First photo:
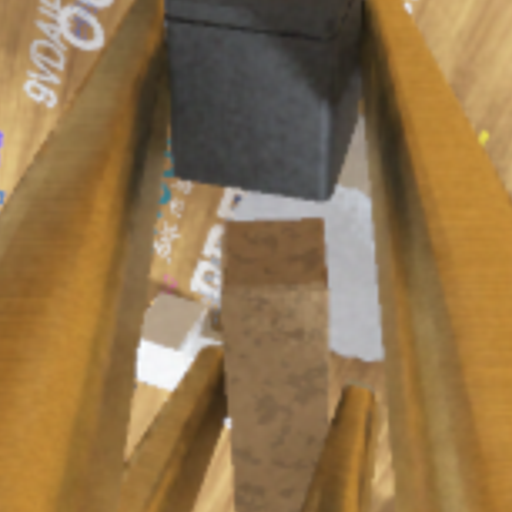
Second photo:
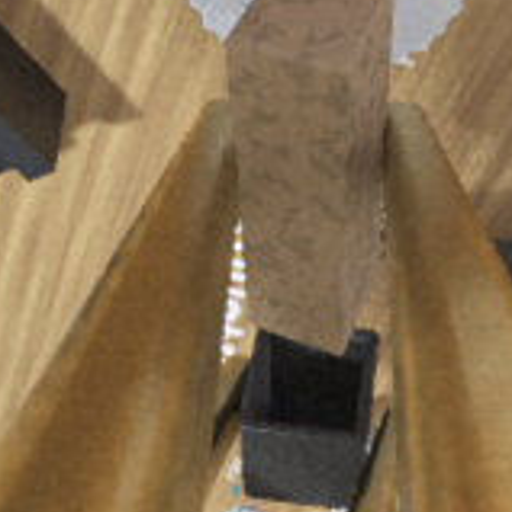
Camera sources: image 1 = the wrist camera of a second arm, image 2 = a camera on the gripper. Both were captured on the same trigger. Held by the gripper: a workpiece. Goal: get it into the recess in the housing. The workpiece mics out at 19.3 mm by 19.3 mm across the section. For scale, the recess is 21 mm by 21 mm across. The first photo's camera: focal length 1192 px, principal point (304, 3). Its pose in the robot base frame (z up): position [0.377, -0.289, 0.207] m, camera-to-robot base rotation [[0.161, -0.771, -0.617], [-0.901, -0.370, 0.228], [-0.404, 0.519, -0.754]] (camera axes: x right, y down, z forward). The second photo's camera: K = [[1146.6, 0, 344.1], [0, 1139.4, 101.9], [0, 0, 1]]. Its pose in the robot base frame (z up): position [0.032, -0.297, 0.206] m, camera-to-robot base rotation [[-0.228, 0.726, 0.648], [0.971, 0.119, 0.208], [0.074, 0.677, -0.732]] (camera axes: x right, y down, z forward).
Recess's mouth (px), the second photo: (311, 376)
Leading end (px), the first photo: (273, 250)
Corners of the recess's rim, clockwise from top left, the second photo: (269, 328), (366, 339), (355, 428), (253, 416)
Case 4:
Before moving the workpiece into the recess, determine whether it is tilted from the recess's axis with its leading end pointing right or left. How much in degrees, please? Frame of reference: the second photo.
Right, 1°
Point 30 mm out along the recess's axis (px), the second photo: (313, 299)
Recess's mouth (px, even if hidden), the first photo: (269, 144)
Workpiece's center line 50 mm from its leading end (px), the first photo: (280, 436)
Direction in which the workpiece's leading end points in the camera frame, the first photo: [-0.02, -0.86, -0.51]
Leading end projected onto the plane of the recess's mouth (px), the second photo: (312, 368)
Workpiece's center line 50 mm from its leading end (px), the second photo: (312, 131)
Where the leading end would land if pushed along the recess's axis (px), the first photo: (273, 137)
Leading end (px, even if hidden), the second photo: (314, 302)
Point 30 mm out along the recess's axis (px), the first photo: (269, 277)
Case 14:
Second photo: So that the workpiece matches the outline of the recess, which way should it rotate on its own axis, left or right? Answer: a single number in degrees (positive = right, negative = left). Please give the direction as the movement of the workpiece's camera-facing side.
15
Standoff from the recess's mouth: 25.5 mm
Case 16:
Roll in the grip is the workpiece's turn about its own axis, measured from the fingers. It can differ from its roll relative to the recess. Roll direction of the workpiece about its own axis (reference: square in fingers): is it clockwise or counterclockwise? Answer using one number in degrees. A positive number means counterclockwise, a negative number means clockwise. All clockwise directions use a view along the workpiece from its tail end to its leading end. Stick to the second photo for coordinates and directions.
-22
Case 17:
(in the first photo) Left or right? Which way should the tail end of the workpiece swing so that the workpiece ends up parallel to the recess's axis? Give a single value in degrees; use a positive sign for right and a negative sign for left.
-2
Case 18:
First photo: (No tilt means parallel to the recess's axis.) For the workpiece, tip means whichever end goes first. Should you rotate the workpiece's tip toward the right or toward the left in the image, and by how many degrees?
Toward the right, 2°
